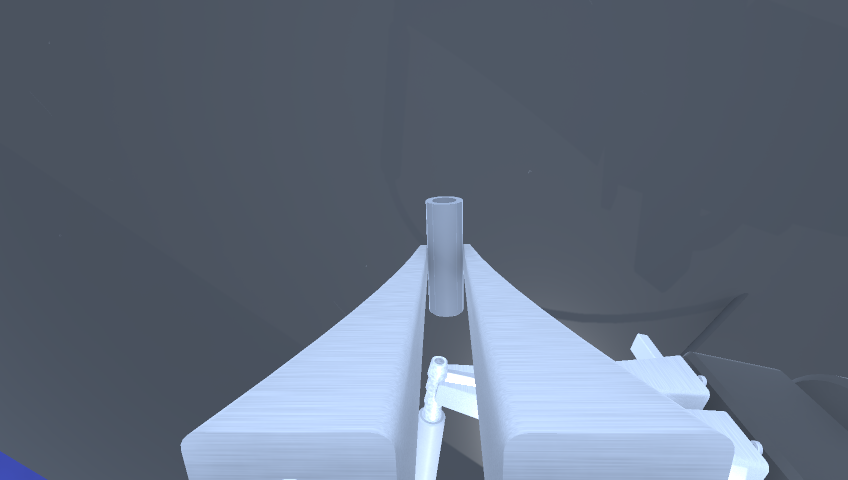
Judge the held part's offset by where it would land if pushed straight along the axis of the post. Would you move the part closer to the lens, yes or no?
Yes
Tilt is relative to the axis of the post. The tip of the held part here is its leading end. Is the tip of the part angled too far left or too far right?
Too far right
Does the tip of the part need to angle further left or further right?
Further left
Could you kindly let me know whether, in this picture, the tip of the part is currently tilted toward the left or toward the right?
The tip is tilted toward the right.
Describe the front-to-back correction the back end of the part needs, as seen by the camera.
Leaning toward the camera
